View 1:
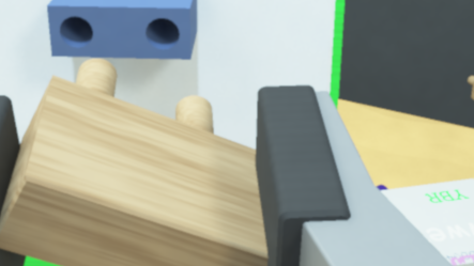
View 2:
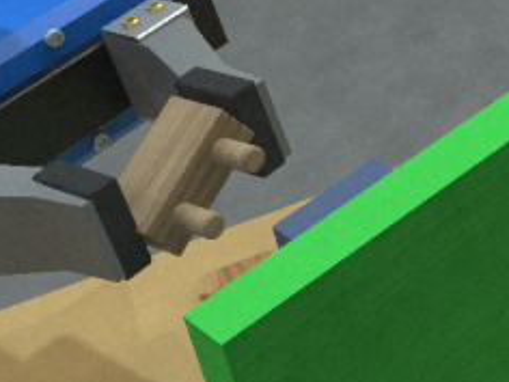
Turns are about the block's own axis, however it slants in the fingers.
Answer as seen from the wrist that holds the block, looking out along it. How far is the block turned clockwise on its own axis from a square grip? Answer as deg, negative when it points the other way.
+27.6
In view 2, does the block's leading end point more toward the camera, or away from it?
Toward
